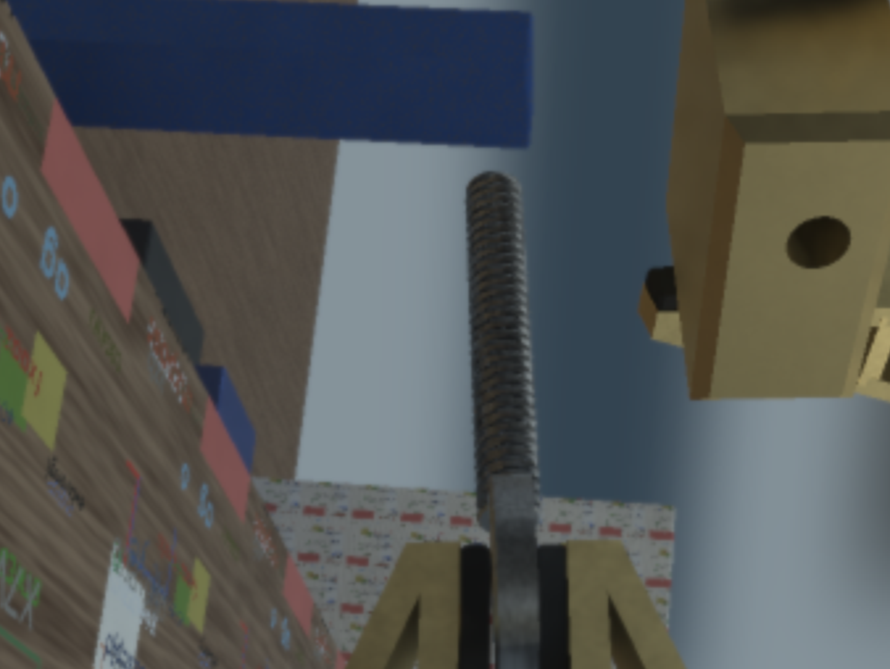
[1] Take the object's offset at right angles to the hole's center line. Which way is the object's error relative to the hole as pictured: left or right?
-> Left
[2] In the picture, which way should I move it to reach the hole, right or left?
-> right
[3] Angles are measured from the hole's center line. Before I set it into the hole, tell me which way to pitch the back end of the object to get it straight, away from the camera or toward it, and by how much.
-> Toward the camera by 8°
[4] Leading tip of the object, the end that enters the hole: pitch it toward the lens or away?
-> Away
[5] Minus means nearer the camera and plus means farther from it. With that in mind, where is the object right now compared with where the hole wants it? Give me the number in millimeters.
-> -12 mm
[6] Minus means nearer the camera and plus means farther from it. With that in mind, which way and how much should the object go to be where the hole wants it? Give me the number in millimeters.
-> +12 mm
